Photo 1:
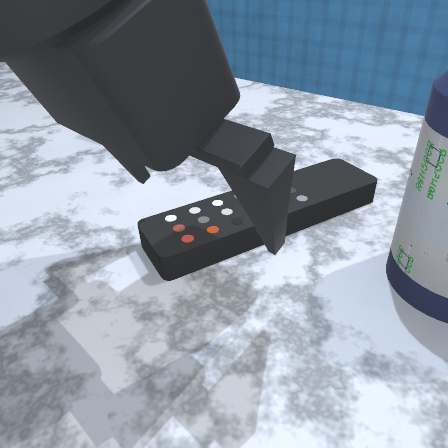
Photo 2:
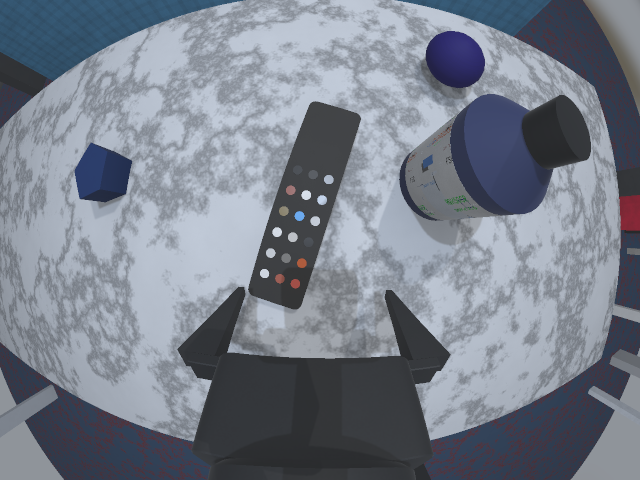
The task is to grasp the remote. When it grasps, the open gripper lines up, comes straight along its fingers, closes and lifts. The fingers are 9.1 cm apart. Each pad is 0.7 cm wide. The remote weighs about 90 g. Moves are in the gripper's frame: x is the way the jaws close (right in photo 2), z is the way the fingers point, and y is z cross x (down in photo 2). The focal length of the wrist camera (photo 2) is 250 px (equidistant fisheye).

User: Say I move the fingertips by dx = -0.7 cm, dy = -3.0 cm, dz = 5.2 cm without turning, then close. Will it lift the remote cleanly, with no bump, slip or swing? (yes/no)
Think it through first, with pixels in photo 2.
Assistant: Open fingertips: (249, 216) and (367, 219)
Their height above the table: 0.9 cm
Way in: clear.
The fingers overlap it by 1.1 cm from their tips.
Width at the pads: 4.5 cm
Once gripped, the pads press on it about 15° from head-on.
Weight: about 90 g
Center of mass: (305, 201)
The pads can hold that.
Answer: yes
